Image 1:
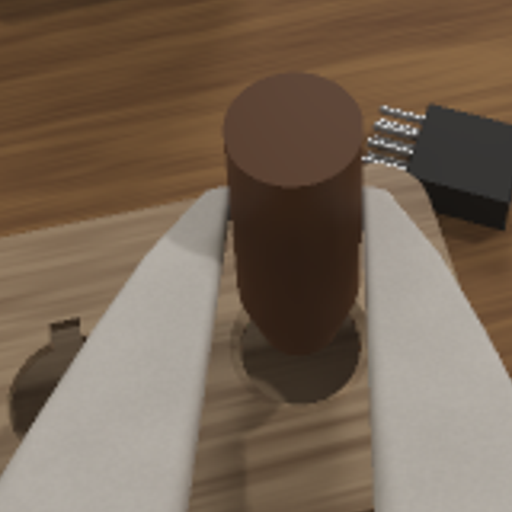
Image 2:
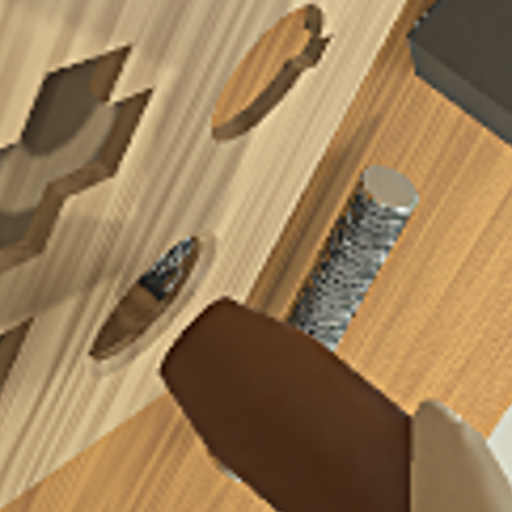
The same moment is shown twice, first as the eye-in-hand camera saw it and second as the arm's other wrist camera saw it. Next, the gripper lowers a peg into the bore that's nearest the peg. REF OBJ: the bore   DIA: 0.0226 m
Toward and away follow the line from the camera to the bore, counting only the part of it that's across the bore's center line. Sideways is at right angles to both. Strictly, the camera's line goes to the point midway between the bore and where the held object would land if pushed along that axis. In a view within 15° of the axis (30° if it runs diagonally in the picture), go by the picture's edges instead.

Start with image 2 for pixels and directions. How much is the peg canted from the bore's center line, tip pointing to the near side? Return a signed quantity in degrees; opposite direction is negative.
0
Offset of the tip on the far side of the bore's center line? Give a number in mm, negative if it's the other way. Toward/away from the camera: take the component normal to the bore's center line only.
+0.3
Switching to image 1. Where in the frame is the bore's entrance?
(300, 341)
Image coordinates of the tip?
(299, 317)
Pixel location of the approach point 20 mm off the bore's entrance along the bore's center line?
(298, 283)
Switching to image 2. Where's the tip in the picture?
(194, 337)
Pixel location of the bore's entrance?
(153, 304)
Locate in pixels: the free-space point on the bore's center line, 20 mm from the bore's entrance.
(257, 392)
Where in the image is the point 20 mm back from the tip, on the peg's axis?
(300, 426)
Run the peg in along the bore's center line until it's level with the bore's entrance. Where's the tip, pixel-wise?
(155, 303)
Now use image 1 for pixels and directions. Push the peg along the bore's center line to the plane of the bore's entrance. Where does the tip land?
(300, 339)
